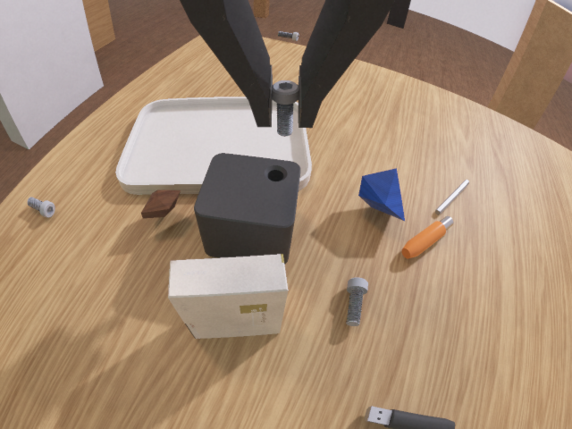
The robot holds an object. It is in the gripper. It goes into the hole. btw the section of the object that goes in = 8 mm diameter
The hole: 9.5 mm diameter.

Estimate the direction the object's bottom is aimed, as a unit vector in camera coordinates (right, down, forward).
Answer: [-0.01, 0.59, 0.81]
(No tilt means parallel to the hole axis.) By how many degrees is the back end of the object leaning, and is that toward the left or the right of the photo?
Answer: 3.4°, toward the left.
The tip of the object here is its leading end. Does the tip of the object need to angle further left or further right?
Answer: Further left
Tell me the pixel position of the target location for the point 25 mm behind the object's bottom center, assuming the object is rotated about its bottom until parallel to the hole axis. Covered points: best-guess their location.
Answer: (288, 89)
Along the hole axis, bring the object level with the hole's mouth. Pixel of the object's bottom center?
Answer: (280, 175)
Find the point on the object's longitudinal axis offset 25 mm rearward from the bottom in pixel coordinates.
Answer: (285, 90)
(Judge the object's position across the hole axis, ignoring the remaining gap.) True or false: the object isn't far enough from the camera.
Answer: True
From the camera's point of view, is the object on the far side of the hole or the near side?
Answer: The near side
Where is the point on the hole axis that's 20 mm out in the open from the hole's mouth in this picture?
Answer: (277, 147)
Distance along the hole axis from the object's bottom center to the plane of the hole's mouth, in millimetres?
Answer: 32.0 mm
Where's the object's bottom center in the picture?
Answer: (284, 131)
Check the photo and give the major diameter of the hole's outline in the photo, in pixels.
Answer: 16 px
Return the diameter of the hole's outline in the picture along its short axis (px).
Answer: 12 px
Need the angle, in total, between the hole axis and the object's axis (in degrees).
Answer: 3.6°
